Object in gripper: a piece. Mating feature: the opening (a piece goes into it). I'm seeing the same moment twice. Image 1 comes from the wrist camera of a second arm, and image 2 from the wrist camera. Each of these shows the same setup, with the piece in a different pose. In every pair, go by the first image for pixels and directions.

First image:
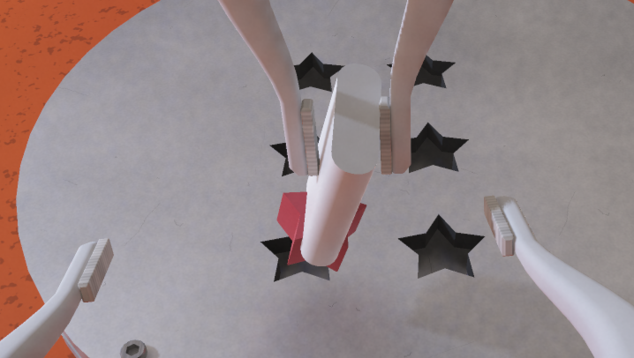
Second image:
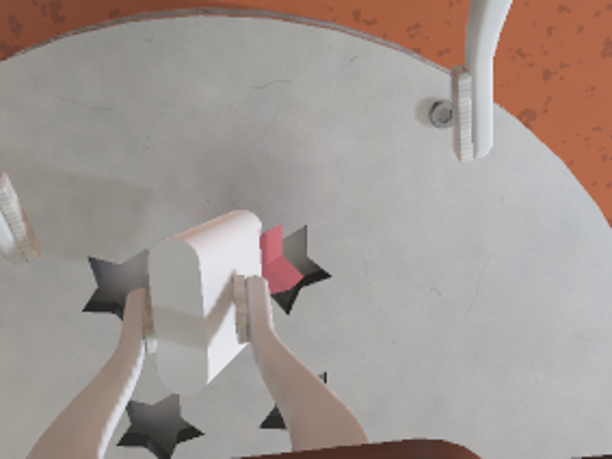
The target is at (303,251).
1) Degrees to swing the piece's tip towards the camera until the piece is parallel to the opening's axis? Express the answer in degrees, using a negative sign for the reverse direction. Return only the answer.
+16

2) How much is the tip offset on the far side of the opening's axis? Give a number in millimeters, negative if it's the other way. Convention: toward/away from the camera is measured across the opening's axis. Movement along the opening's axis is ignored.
-8.9

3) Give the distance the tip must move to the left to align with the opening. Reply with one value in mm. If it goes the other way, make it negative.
+3.3

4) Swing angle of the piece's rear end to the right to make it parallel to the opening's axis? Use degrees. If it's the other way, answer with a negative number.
-11
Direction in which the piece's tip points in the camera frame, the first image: [-0.18, 0.47, 0.87]
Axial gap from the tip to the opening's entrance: 14.8 mm

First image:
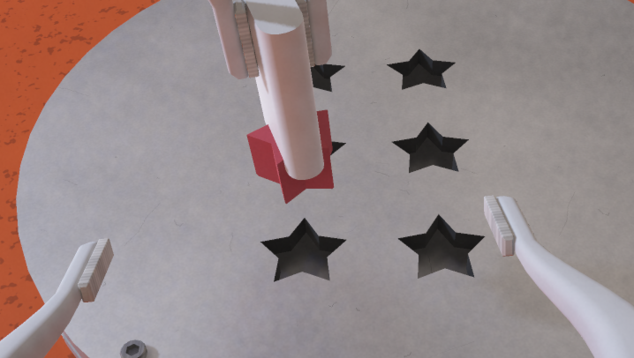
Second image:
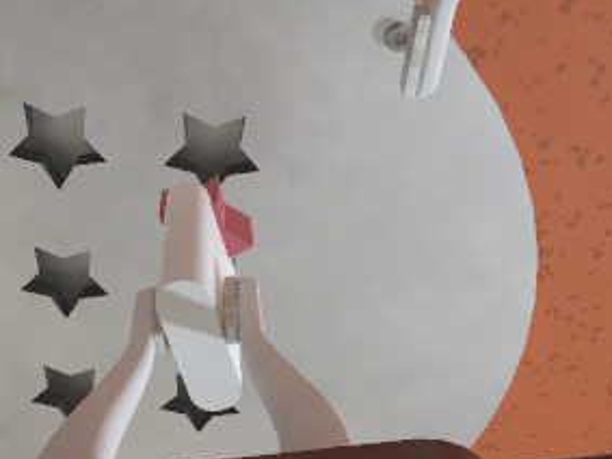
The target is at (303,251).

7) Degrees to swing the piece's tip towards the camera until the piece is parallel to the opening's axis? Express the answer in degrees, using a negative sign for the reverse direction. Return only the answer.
+4

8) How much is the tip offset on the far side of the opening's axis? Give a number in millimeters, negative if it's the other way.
+1.7

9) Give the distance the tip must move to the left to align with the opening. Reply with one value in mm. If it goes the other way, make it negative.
+1.3

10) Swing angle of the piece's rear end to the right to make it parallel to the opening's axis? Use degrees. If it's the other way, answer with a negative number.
+3
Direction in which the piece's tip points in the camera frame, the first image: [0.08, 0.61, 0.79]
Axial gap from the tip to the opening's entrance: 27.4 mm

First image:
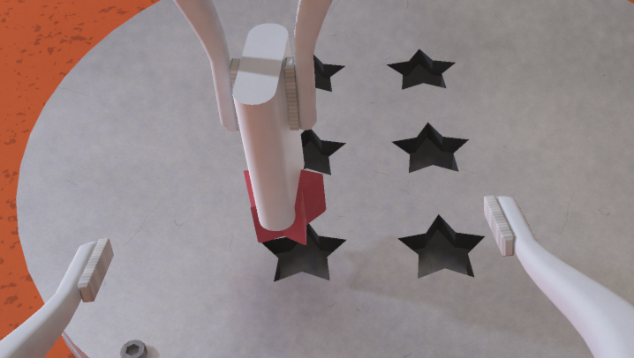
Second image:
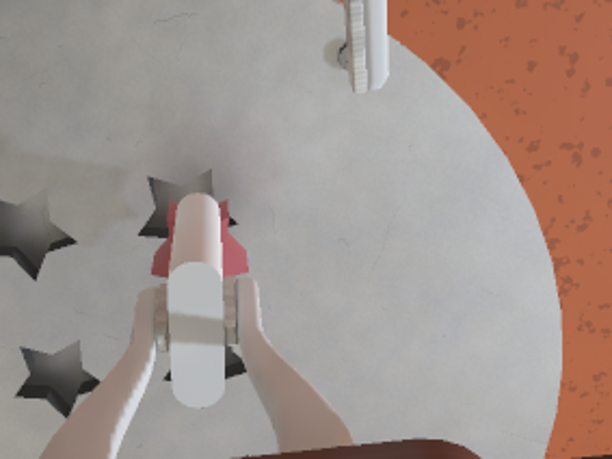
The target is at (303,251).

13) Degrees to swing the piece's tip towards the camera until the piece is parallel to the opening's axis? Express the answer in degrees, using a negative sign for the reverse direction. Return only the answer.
+4

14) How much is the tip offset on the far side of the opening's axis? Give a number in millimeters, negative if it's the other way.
+1.4

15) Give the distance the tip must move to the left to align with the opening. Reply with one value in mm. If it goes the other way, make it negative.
-3.1

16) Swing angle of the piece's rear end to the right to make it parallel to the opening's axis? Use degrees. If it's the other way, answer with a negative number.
+1
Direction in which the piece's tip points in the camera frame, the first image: [0.05, 0.63, 0.78]
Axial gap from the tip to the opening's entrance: 11.8 mm

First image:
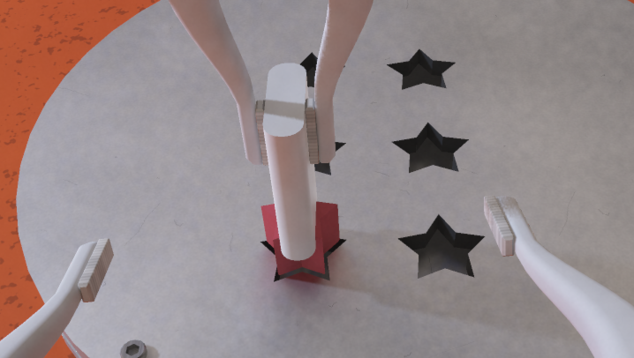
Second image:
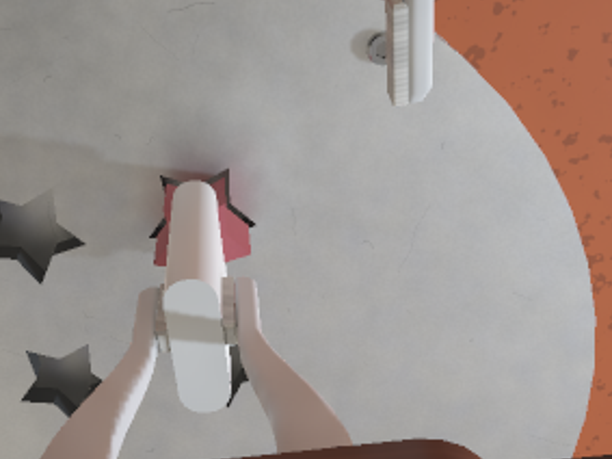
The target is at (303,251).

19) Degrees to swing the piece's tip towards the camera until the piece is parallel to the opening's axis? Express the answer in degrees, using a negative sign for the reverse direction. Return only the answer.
0

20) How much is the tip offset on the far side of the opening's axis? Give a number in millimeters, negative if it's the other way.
0.0

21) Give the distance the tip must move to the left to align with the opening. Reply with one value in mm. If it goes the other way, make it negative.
0.0

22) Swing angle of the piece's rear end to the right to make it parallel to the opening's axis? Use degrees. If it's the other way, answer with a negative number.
0
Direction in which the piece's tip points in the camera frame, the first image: [0.04, 0.68, 0.73]
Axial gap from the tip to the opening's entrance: 0.1 mm

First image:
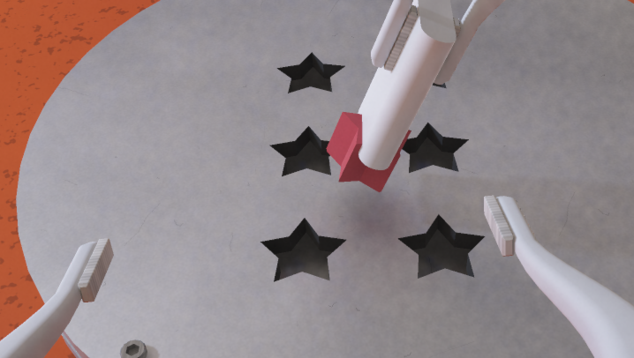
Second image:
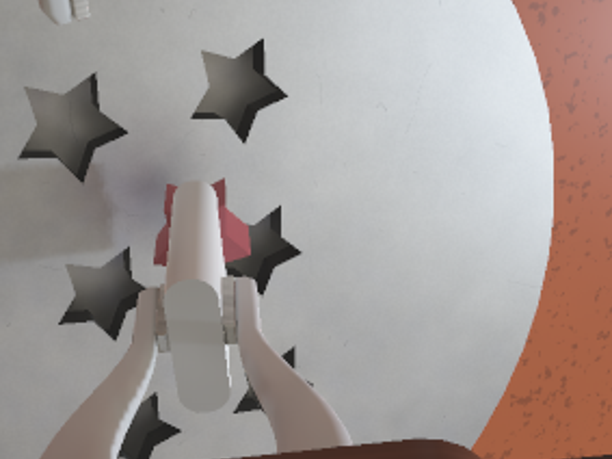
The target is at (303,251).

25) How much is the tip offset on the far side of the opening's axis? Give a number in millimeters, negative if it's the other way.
+21.0

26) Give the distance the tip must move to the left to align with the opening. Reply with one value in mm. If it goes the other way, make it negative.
+16.6

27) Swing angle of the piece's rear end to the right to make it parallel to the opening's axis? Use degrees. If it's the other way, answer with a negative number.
-21
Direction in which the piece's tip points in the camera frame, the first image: [-0.32, 0.66, 0.68]
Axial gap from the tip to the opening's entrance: 9.3 mm

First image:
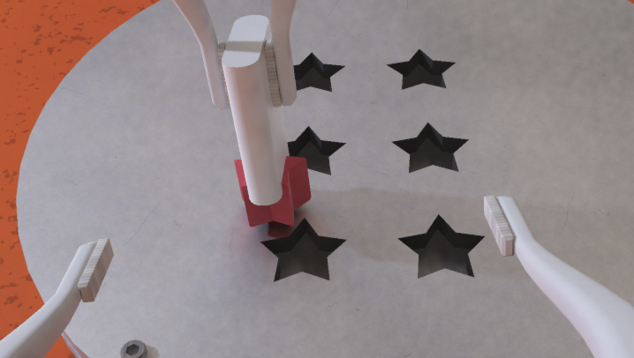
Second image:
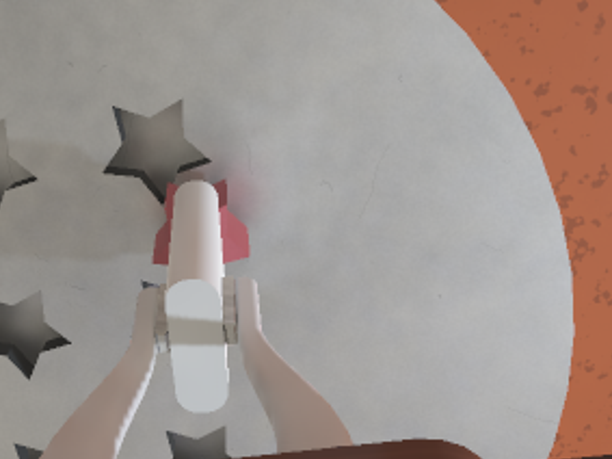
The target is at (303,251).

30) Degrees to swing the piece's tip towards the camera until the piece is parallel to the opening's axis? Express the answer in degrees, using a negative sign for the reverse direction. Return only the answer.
-7

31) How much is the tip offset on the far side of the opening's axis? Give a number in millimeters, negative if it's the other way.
+15.6

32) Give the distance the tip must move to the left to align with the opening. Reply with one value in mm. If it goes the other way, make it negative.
-5.8

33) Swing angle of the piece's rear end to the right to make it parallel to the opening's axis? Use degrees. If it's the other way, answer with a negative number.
+1
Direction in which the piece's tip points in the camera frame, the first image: [0.08, 0.76, 0.65]
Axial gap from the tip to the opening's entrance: 1.8 mm
